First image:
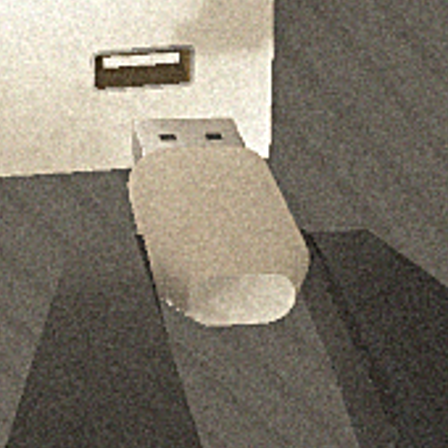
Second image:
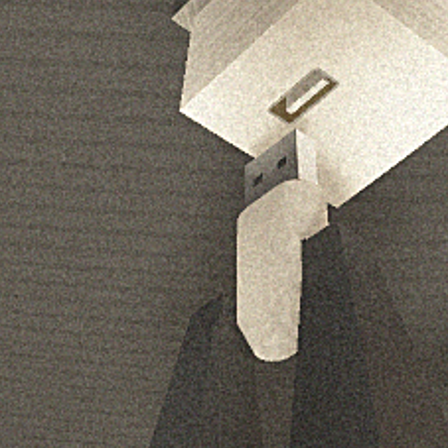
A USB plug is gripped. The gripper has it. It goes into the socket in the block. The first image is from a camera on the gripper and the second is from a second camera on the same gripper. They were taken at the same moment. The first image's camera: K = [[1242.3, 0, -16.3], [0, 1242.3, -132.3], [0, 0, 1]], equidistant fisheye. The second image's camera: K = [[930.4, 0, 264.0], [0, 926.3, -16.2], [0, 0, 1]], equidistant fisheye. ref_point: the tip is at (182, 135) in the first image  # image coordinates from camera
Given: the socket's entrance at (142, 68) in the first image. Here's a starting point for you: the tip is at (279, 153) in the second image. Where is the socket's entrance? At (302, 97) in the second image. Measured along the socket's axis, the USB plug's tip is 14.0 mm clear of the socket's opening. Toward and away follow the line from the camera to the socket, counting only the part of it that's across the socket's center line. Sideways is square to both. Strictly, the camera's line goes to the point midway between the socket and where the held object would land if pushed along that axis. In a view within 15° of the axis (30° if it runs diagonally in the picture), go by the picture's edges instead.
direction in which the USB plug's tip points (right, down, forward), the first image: [0.00, -0.21, 0.98]
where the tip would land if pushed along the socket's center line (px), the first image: (164, 87)
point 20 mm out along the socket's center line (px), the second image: (303, 178)
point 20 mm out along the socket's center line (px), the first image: (167, 137)
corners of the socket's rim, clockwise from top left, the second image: (269, 110), (316, 69), (337, 83), (289, 123)
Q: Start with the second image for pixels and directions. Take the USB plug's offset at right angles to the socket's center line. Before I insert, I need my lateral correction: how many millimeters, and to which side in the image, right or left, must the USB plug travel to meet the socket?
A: 4.0 mm, right
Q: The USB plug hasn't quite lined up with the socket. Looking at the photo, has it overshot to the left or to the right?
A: It has overshot to the left.
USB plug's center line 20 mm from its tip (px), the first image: (210, 213)
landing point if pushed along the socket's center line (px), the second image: (280, 98)
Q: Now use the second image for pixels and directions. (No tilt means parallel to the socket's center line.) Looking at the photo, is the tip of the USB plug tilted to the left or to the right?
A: To the left.
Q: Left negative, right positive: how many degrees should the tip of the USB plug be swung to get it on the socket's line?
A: 2.0°
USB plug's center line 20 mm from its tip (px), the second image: (282, 247)
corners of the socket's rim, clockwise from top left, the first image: (94, 54), (190, 48), (190, 82), (95, 89)
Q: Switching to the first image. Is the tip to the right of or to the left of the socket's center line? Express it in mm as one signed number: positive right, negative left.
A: 1.8
